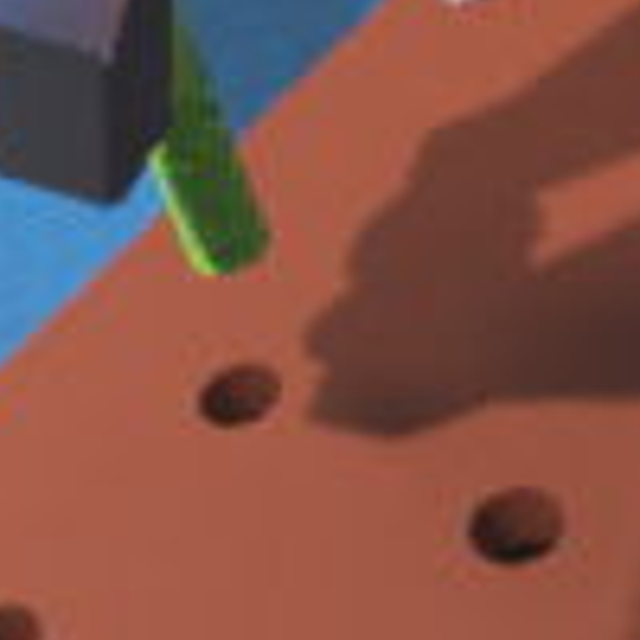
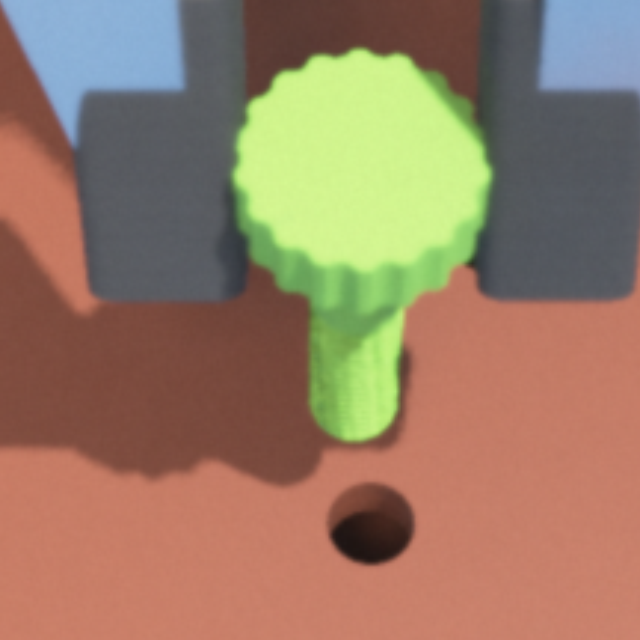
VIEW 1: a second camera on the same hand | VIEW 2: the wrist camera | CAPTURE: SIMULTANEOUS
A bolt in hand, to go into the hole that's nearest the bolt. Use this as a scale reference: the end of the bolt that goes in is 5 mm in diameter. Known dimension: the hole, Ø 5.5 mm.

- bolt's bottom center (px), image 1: (231, 249)
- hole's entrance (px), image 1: (239, 394)
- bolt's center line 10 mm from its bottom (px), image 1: (179, 121)
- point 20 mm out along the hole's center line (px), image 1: (136, 155)
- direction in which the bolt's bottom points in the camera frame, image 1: [0.32, 0.76, 0.57]
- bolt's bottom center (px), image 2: (353, 403)
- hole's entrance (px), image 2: (371, 523)
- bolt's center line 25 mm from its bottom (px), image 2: (361, 177)
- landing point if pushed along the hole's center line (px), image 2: (350, 482)
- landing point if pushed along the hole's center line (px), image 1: (286, 382)

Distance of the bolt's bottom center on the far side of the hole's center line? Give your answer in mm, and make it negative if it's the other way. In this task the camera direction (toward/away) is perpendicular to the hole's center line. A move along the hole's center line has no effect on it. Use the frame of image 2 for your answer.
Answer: 2.7

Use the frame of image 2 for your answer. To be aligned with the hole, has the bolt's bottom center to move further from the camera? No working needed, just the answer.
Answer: no

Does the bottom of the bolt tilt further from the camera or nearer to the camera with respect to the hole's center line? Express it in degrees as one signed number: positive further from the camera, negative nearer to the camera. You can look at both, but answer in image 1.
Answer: 0
